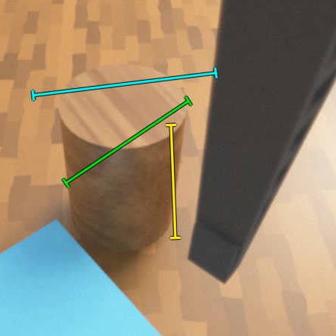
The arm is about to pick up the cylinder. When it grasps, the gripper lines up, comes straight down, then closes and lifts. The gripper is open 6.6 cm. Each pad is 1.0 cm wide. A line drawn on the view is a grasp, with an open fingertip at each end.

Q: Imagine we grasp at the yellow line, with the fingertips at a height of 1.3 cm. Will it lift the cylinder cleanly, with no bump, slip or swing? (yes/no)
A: no
